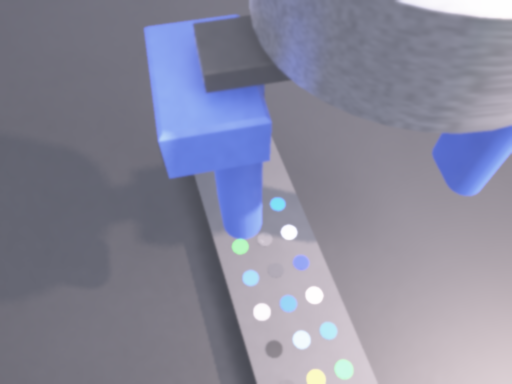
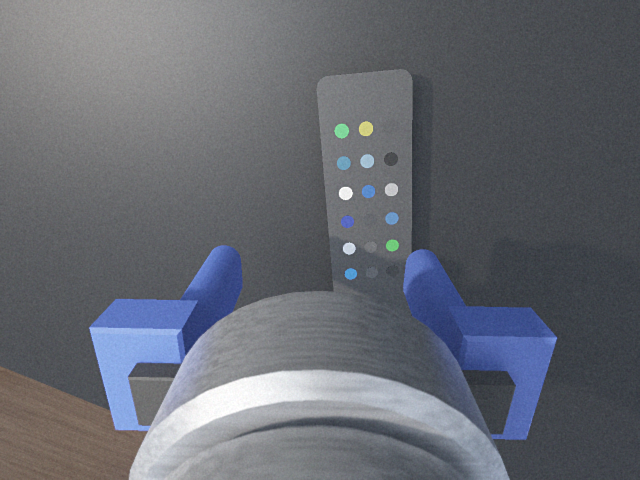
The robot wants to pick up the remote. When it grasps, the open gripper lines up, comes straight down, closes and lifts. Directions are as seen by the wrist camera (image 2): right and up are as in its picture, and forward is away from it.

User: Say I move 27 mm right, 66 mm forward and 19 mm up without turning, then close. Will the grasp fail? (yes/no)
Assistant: no

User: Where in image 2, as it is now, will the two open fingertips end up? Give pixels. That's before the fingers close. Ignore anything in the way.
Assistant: [311, 228] and [425, 231]
